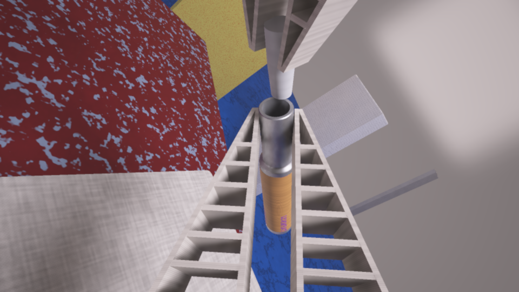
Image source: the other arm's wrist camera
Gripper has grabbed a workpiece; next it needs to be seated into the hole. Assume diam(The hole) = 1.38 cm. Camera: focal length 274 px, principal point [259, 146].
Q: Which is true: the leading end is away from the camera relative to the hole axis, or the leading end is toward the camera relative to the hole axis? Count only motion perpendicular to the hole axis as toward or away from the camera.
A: Away
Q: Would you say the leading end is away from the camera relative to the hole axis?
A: Yes
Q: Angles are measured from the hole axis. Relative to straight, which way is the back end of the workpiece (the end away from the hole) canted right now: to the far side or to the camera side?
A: Camera side
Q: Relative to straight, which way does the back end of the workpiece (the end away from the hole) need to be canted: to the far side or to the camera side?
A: Far side
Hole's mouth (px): [275, 107]
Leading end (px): [281, 92]
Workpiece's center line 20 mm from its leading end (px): [281, 58]
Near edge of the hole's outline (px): [276, 117]
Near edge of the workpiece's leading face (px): [281, 99]
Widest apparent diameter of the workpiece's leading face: 21 px
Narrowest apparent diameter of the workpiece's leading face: 13 px
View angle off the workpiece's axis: 49.8 degrees
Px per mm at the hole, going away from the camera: 1.3
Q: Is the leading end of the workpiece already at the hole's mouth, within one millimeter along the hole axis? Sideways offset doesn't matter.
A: Yes
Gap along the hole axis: 0 mm
